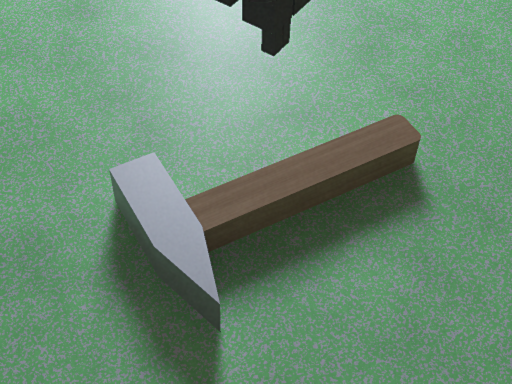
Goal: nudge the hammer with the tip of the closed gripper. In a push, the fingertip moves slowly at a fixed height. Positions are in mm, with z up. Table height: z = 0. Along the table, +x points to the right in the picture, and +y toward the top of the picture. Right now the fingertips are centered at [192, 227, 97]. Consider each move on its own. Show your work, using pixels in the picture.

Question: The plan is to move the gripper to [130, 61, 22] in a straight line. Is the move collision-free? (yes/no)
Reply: Path of the gripper's tip: [275, 48] to [156, 358]
Height above the table: 97 mm to 22 mm
Nothing is in the way.
Answer: yes

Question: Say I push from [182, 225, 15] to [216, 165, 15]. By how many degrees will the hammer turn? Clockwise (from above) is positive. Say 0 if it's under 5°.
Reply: Center of mass: [178, 224]
Path: [255, 144] to [309, 215]
Looking along the push, its line passes 75 mm left of the center of mass.
Pushing on the left turns it clockwise.
Answer: 31

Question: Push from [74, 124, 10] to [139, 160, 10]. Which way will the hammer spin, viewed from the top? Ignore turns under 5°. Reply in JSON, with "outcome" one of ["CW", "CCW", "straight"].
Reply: Center of mass: [178, 224]
Path: [73, 271] to [186, 224]
Looking along the push, its line passes 1 mm left of the center of mass.
That leaves almost no lever to turn it.
Answer: {"outcome": "straight"}
